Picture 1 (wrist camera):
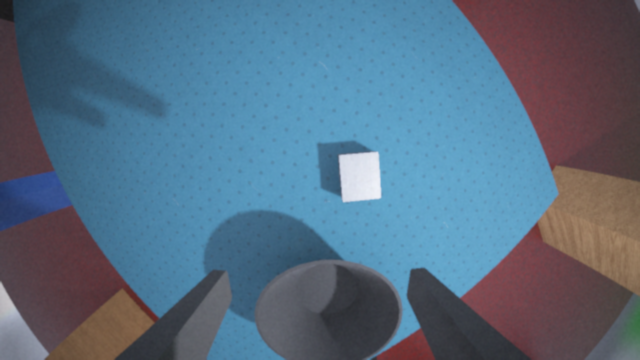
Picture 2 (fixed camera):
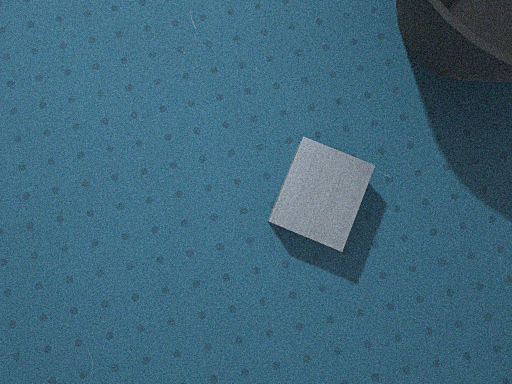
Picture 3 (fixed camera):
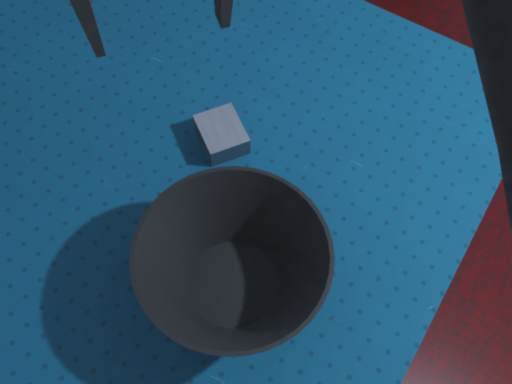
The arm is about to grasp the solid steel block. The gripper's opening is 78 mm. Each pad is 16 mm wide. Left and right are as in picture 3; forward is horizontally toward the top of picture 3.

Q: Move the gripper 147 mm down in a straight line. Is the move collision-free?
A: Yes
